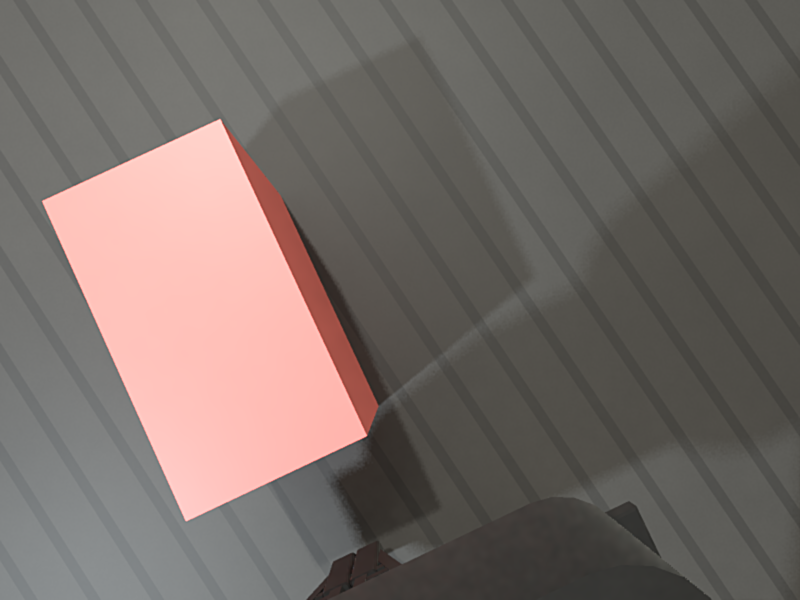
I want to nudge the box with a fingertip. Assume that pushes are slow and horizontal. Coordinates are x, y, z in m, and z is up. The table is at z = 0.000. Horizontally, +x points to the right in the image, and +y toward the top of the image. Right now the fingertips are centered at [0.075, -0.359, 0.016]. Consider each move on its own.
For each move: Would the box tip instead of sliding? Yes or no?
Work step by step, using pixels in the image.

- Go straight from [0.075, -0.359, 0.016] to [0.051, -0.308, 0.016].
Center of mass: [243, 323]
Path: [361, 565] to [280, 389]
The push is 0.016 m up, and the edge of the base is 0.037 m past the center of mass.
Tipping takes table friction over about 2.3, and most tables have less.
Answer: No

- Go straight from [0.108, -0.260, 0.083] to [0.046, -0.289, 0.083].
Center of mass: [243, 323]
Path: [498, 185] to [211, 319]
The push is 0.083 m up, and the edge of the base is 0.020 m past the center of mass.
Tipping takes table friction over about 0.2, and most tables have more.
Answer: Yes
